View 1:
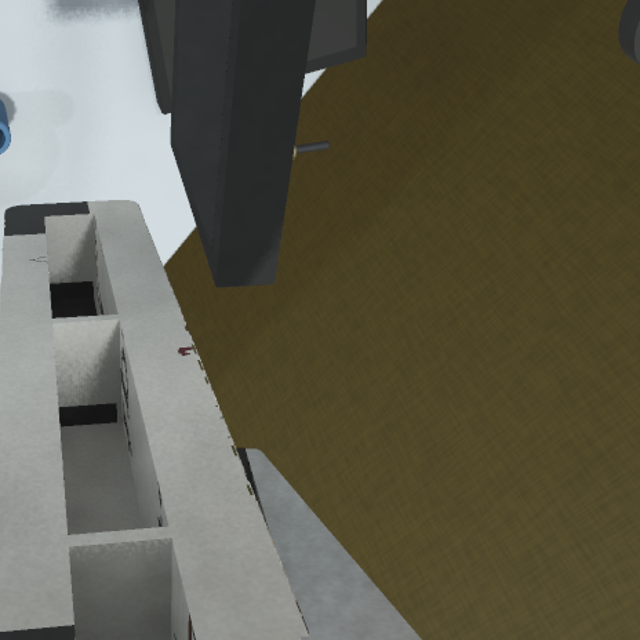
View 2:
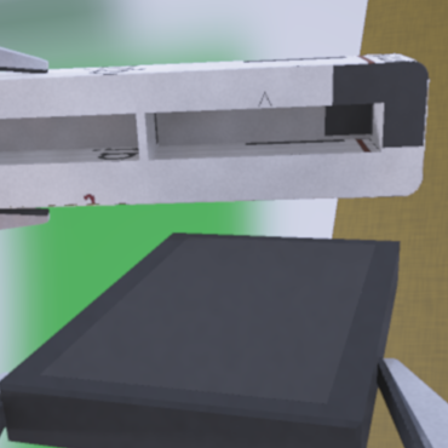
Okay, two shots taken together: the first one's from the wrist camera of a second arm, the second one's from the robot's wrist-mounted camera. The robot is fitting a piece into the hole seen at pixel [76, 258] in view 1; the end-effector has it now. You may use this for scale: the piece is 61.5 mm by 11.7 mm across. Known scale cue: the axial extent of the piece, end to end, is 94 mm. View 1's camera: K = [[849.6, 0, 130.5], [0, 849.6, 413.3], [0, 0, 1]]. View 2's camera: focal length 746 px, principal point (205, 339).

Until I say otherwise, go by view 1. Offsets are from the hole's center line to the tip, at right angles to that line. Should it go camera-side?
Yes.
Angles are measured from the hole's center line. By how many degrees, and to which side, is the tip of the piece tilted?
1.6° to the left
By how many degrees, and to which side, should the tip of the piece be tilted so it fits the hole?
1.6° to the right
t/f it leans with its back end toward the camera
true
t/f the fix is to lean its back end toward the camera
false
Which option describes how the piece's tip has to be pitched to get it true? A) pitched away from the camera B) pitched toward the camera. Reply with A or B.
B
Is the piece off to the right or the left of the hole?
It's off to the right.
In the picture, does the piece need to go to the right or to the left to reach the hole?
It needs to go to the left.
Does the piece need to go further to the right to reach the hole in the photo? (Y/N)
N
